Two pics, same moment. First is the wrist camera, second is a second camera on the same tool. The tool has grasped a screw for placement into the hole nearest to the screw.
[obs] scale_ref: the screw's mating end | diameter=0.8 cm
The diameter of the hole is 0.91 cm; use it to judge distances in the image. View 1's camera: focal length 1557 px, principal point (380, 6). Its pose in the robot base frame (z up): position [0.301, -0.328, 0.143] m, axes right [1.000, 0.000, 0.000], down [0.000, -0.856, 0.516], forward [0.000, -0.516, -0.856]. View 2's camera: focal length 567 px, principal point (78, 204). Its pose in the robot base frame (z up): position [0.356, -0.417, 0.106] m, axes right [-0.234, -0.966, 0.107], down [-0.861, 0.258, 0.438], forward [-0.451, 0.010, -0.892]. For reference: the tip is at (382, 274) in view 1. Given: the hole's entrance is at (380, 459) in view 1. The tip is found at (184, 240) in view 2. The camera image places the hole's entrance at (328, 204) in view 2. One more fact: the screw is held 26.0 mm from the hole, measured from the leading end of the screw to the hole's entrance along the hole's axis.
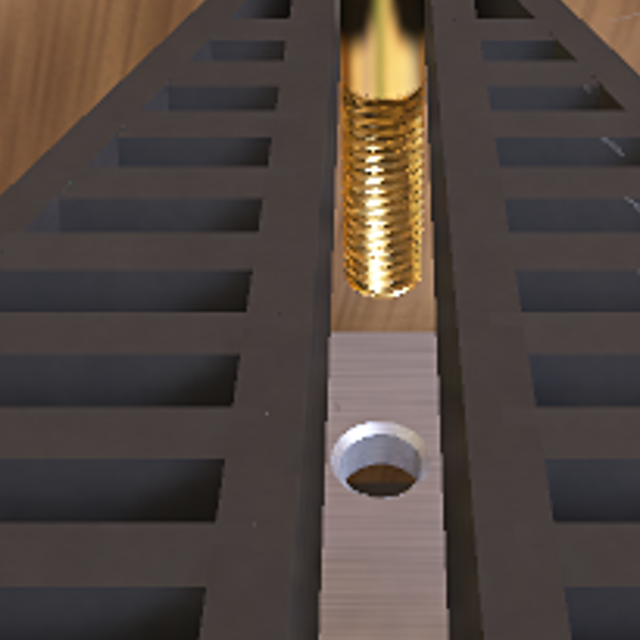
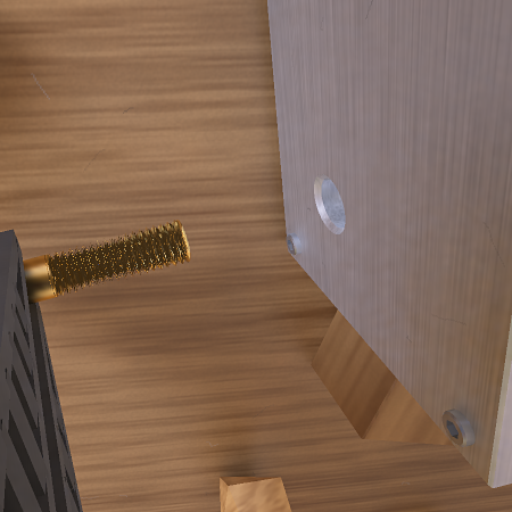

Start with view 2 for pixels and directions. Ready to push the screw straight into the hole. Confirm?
Yes. It's lined up and straight, so guide it straight in.

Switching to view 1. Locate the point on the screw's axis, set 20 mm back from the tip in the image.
(382, 112)

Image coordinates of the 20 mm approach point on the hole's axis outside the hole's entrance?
(380, 322)

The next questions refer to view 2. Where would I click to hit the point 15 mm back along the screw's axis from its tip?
(101, 262)

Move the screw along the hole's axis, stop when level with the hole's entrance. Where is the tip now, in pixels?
(327, 202)

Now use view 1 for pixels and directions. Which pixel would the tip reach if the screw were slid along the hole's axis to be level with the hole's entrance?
(382, 455)

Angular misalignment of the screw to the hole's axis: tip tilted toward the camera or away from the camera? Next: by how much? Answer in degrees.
0°

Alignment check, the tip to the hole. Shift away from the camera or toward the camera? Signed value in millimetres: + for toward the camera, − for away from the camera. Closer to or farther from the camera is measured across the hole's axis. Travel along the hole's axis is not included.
0
